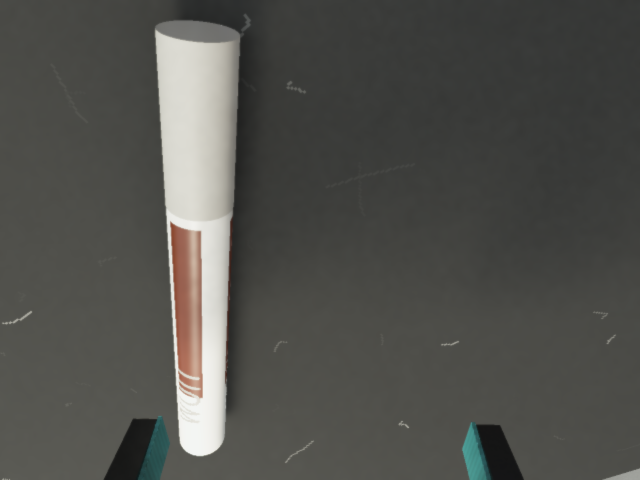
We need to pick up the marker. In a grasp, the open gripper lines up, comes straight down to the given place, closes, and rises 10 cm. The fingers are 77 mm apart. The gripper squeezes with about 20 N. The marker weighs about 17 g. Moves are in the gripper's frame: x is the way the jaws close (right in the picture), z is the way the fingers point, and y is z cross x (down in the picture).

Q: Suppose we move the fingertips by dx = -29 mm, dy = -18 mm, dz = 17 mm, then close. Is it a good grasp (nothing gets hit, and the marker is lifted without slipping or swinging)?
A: No.

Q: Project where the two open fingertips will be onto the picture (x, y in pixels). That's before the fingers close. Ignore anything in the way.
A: [60, 329] and [353, 334]

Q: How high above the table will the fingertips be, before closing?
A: 21 mm

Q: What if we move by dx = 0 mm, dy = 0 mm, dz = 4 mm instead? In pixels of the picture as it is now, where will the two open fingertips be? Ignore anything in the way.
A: [170, 416] and [462, 422]

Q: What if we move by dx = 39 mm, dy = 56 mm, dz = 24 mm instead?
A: [316, 462] and [527, 466]
